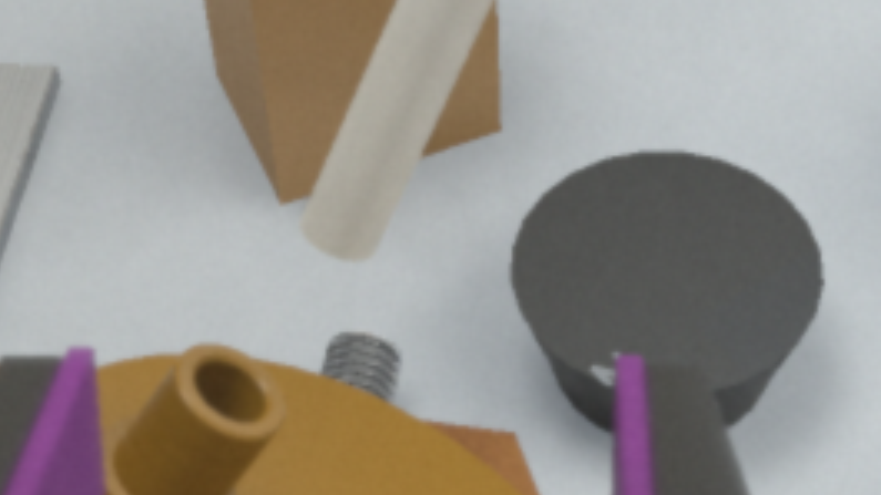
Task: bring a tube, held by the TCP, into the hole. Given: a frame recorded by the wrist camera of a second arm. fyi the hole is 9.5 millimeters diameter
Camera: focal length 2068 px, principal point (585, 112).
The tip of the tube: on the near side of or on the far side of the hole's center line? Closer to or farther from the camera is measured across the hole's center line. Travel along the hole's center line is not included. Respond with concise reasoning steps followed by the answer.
Tip at (338, 235), hole at (232, 388)
Gap along the axis ≈ 27.3 mm
Pushed straight in, it lands at (222, 391)
Its miss has a component of 7.9 px to the near side
Scale that way ≈ 5.46 px/mm
Offset = 7.9 / 5.46 = 1.4 mm
=> near side

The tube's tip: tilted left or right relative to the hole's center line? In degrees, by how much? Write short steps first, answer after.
Tip at (338, 235)
20 mm back along its center line: (403, 91)
If it were straight, that would be at (431, 110)
The difference has a component of 33.7 px left
At about 9.36 px/mm, that's 33.7 / 9.36 = 3.6 mm
Its rear end leans asin(3.6 / 20) = 10° that way, so its tip points right
=> 10 deg right

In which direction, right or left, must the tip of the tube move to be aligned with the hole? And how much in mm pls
0.8 mm right
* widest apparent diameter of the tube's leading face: 82 px
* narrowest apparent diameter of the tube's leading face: 44 px
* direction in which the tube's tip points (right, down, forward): [-0.40, 0.80, 0.44]
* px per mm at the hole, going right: 8.5
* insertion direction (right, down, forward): [-0.55, 0.70, 0.46]
